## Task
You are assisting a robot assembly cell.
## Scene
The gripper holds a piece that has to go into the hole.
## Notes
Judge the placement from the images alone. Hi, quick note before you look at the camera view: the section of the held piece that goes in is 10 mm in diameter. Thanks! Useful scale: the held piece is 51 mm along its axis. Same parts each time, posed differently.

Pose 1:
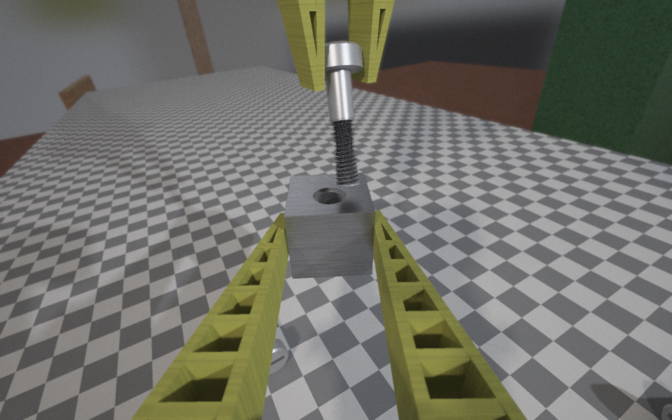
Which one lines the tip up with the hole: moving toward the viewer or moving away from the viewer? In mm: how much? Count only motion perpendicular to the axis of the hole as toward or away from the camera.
Away, 1.6 mm
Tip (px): (347, 185)

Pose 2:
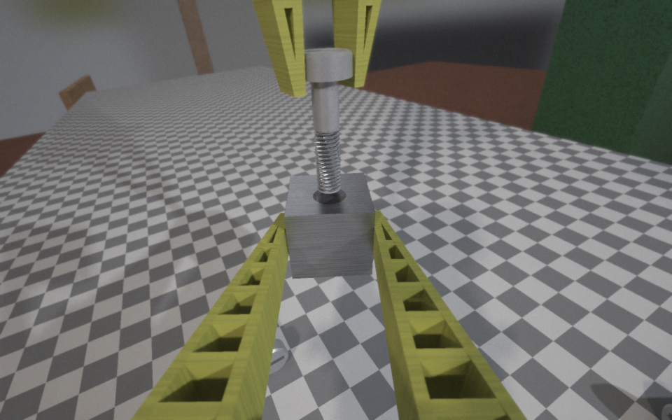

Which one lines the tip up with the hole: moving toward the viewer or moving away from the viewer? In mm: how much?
0.0 mm
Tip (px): (329, 188)

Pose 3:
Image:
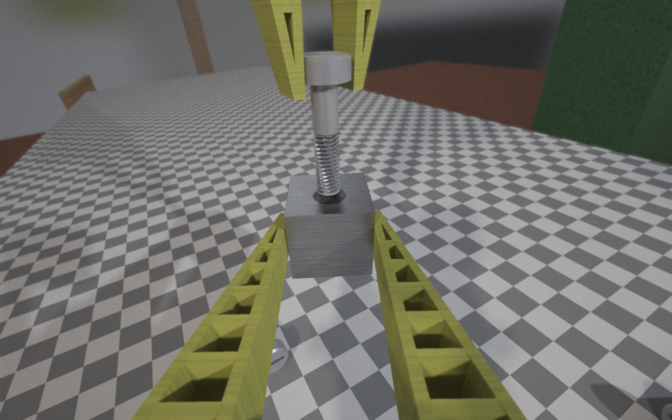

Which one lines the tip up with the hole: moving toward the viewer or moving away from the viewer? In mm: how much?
Toward, 0.3 mm
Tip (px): (328, 190)

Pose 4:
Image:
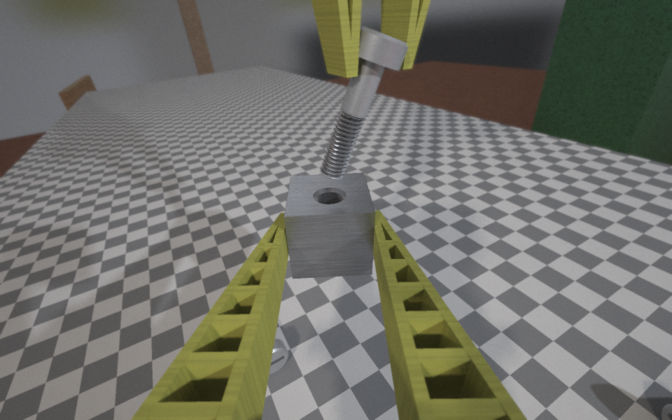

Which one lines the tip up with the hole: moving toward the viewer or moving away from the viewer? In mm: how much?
Away, 1.6 mm
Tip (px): (331, 174)

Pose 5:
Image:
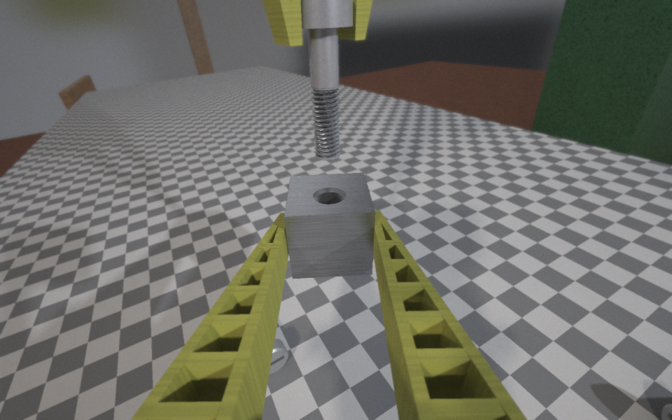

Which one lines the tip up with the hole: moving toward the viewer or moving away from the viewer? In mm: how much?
Toward, 0.1 mm
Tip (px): (327, 155)

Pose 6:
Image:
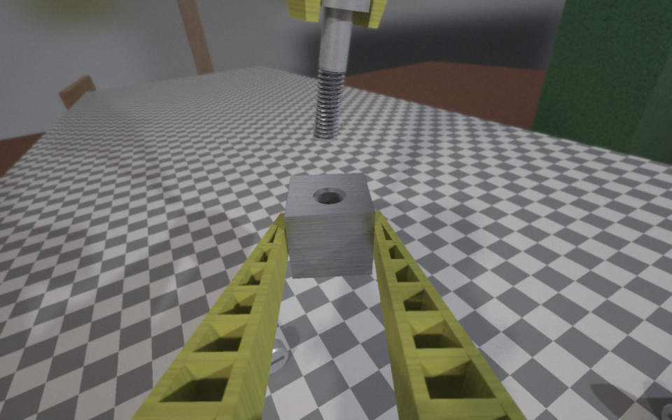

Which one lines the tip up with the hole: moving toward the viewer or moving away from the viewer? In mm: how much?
Toward, 5.8 mm
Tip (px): (324, 137)

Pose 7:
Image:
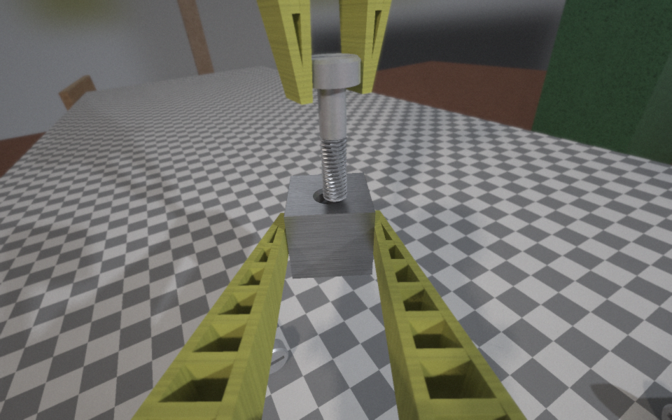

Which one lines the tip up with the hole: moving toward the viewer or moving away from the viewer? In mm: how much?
Away, 4.1 mm
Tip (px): (335, 196)
